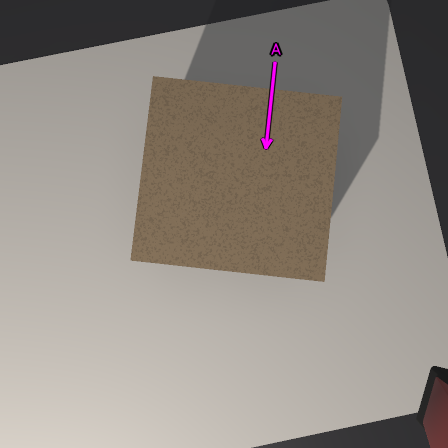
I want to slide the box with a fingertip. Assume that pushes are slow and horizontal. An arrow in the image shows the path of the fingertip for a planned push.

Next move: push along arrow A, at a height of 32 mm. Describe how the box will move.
It slides, and turns clockwise by about 10° (seen from above).
